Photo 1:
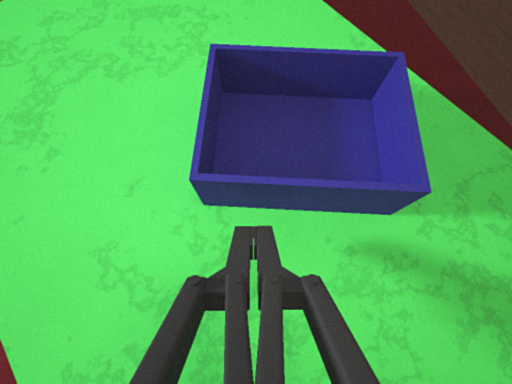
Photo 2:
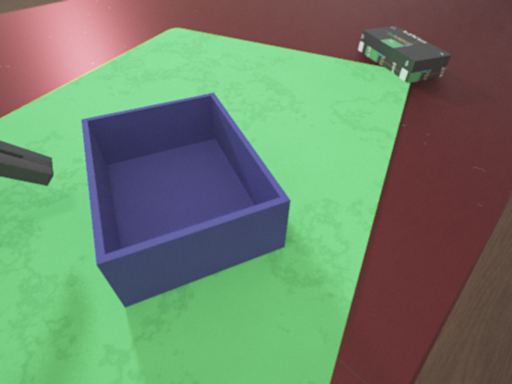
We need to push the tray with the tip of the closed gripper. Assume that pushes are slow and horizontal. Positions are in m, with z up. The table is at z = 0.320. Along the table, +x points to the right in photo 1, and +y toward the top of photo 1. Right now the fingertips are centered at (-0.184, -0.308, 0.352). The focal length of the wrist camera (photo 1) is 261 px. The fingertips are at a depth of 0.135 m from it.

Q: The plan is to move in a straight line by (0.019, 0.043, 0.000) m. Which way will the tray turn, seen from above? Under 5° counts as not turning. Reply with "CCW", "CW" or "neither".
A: neither

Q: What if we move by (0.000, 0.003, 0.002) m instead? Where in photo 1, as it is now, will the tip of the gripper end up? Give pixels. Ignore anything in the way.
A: (253, 226)

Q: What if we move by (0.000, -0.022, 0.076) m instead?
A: (252, 260)

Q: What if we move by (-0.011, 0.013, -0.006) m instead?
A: (233, 212)

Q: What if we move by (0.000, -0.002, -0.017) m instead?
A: (253, 241)

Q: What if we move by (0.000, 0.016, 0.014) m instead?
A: (253, 195)

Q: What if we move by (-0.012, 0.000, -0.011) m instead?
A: (231, 237)

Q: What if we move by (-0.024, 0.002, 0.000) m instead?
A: (206, 229)

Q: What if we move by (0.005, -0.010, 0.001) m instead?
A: (263, 253)
